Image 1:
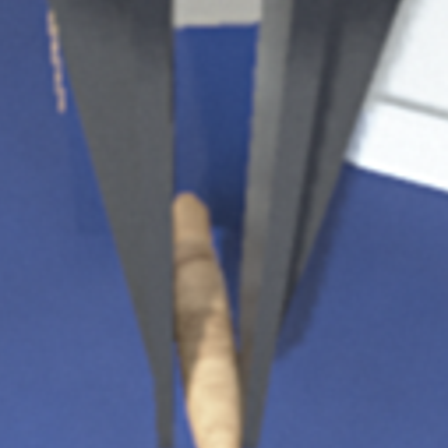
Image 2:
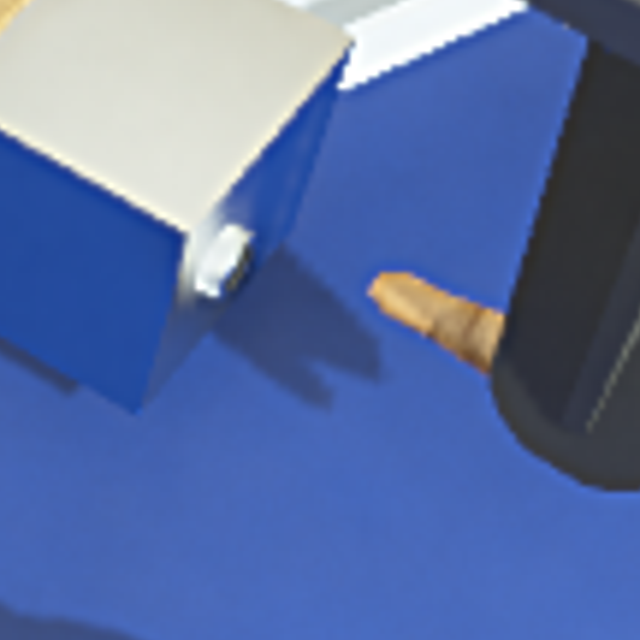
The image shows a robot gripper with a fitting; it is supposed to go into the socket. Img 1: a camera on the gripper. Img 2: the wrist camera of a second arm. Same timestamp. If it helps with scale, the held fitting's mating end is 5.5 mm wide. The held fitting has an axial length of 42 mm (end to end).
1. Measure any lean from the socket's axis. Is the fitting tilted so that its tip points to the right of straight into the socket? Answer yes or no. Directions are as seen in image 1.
no
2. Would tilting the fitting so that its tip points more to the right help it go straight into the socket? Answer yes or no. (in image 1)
yes
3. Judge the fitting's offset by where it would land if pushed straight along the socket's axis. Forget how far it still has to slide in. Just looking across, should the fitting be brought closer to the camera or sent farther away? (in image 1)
farther away
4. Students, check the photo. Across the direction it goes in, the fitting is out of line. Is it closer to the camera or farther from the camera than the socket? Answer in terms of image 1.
Closer
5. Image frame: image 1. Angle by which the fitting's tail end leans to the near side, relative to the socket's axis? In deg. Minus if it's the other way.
0
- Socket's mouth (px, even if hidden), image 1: [140, 138]
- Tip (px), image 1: [185, 201]
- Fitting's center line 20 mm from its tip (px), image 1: [202, 322]
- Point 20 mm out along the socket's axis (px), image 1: [149, 251]
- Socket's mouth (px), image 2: [238, 269]
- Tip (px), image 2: [375, 283]
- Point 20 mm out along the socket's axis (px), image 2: [384, 350]
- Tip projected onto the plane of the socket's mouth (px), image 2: [267, 224]
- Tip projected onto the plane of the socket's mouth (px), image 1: [178, 116]
